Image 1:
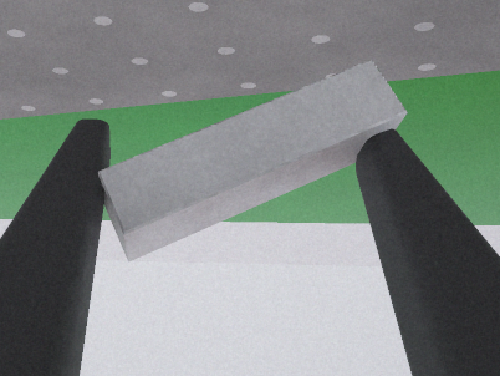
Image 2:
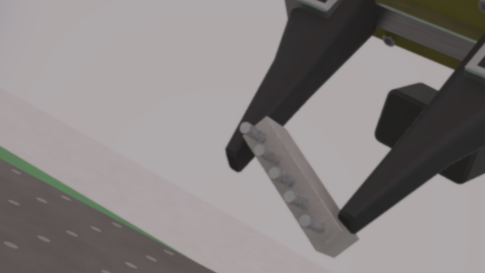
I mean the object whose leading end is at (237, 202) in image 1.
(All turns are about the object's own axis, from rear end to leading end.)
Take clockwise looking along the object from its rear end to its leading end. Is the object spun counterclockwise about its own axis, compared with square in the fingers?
yes
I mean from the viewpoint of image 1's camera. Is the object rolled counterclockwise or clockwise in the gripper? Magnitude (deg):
26° counterclockwise
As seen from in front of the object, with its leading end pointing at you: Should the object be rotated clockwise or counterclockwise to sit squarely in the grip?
counterclockwise
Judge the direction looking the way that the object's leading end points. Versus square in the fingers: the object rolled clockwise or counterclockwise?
counterclockwise
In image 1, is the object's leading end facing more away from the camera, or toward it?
away
